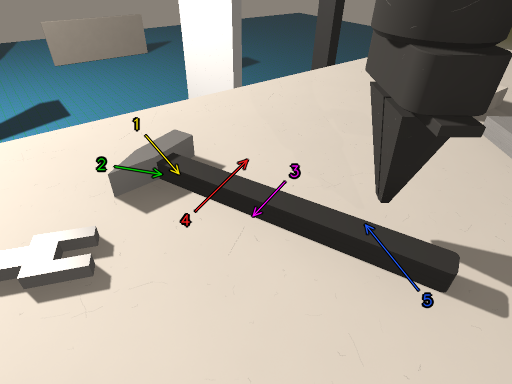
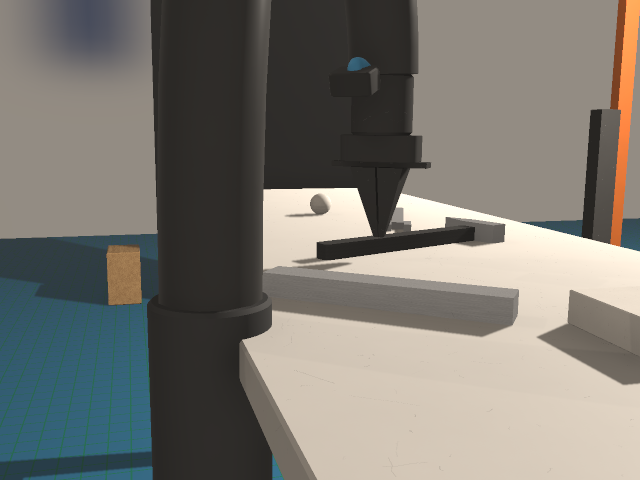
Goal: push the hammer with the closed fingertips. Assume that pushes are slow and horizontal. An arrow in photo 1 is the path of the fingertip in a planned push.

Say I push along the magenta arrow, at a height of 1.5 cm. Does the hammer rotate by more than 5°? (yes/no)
yes
